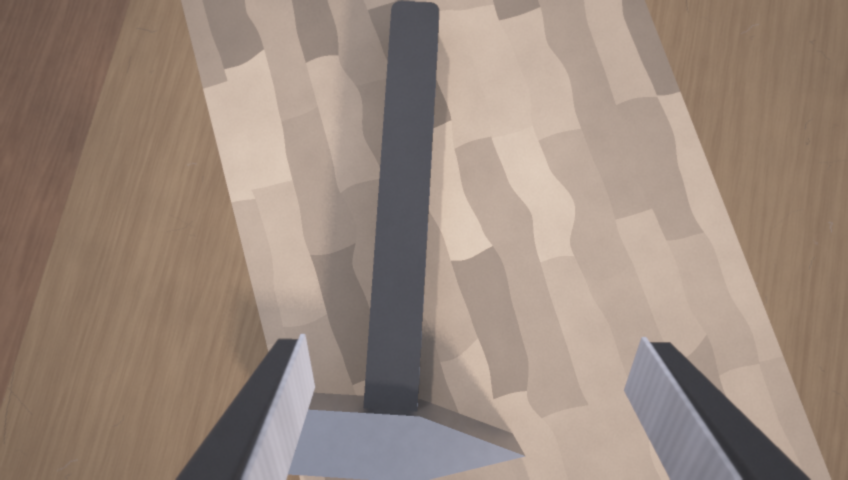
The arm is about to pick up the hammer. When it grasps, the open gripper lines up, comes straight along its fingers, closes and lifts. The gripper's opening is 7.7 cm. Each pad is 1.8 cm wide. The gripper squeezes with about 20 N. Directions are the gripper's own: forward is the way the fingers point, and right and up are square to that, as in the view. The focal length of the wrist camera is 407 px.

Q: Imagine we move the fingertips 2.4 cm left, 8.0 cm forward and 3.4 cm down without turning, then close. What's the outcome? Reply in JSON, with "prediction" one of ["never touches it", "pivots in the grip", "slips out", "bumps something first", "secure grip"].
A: {"prediction": "secure grip"}

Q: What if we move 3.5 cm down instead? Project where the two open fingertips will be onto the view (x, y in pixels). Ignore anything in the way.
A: (327, 453) and (601, 456)

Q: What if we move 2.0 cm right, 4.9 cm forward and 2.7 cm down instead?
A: (406, 319) and (611, 320)

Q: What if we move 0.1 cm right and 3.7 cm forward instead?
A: (344, 275) and (584, 276)

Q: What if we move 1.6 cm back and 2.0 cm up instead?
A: (273, 347) and (697, 351)

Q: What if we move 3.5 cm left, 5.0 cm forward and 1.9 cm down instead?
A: (258, 299) and (465, 301)

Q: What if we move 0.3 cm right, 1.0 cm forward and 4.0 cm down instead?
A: (347, 432) and (597, 435)

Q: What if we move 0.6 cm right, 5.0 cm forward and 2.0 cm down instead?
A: (368, 300) and (575, 302)
